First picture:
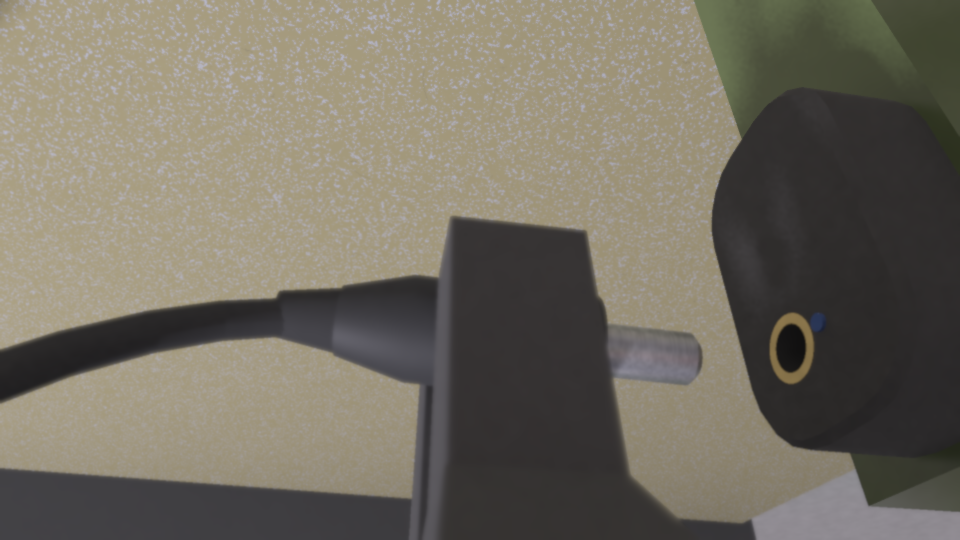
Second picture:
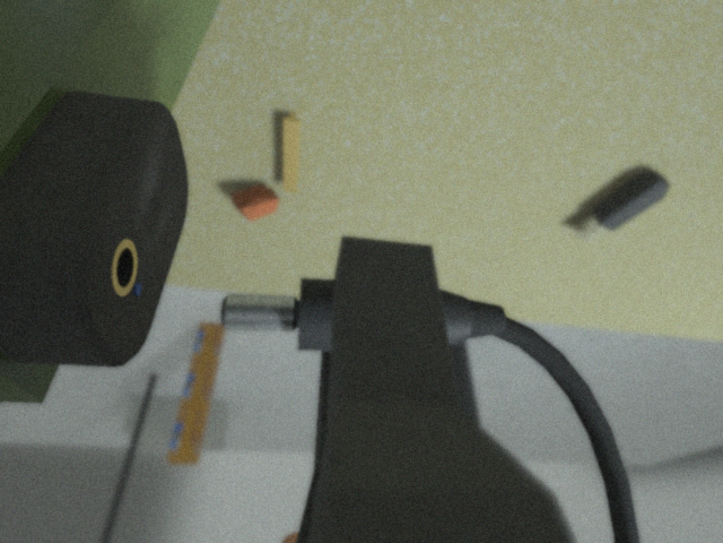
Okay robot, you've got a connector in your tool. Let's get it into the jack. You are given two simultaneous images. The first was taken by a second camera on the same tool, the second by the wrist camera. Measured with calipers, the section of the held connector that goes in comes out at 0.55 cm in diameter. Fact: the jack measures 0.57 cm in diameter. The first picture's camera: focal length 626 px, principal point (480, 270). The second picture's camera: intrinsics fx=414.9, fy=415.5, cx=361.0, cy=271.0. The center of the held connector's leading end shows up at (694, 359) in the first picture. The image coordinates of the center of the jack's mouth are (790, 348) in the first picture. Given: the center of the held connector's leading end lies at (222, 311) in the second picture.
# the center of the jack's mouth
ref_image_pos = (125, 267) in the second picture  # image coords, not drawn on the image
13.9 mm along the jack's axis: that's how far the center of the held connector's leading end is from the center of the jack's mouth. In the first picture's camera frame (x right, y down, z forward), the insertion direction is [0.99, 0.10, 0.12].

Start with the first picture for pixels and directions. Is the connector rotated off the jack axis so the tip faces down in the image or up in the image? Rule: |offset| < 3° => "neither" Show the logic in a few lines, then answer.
Tip at (694, 359)
30 mm back along its center line: (406, 327)
If it were straight, that would be at (406, 333)
The difference has a component of 5.7 px up in the image
At about 10.12 px/mm, that's 5.7 / 10.12 = 0.6 mm
Its tail end leans asin(0.6 / 30) = 1° that way, so its tip points down in the image
So: neither

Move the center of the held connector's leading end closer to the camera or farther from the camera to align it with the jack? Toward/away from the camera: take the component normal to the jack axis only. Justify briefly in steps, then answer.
The first picture: tip at (694, 359), jack at (790, 348)
The second picture: tip at (222, 311), jack at (125, 267)
Let g be the gap along the axis, d the offset away from the first picture's camera, and s the offset downward in the first picture
s ≈ 2.2 mm
In the first picture it looks 8.9 mm out along the axis: 0.83 g + 0.55 d - 0.01 s = 8.9
In the second picture it looks 5.2 mm across the axis (down is positive): -0.91 d + 0.41 s = 5.2
Solving: g = 13.9 mm, d = -4.7 mm
So: Farther

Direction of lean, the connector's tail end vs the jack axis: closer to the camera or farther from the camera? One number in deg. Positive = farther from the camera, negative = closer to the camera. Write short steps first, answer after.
If it were straight, the connector would be seen about 64° from end-on
It's seen about 66° from end-on
Its tail end leans 66 - 64 = 2° farther from the camera, so its tip points closer to the camera
So: +2
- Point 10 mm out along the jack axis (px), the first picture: (708, 340)
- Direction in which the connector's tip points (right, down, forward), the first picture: [0.99, 0.12, 0.08]
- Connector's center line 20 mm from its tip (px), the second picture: (358, 315)
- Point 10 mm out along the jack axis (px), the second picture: (198, 273)
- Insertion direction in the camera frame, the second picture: [-0.99, -0.08, -0.13]
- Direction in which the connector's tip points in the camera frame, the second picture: [-0.99, -0.04, -0.14]
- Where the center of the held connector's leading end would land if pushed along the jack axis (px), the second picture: (121, 304)
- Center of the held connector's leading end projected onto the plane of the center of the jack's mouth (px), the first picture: (817, 370)
